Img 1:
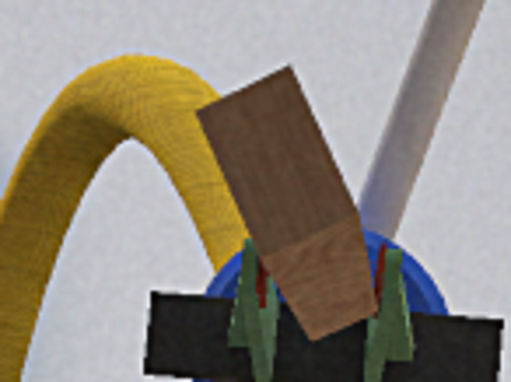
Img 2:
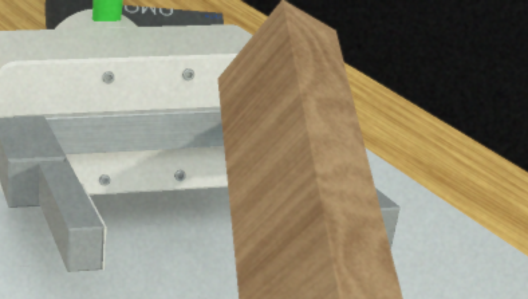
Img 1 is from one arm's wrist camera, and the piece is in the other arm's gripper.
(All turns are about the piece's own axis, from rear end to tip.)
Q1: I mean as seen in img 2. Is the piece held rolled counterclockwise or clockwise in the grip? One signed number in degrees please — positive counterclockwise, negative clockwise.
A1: -29
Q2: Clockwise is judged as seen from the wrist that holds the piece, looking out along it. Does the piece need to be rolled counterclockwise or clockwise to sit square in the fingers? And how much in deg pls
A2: counterclockwise, 29 deg
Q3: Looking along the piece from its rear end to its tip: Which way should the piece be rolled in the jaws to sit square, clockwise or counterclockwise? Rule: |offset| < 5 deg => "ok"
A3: counterclockwise
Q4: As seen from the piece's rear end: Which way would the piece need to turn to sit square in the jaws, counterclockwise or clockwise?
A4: counterclockwise
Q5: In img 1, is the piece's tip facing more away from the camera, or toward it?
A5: toward
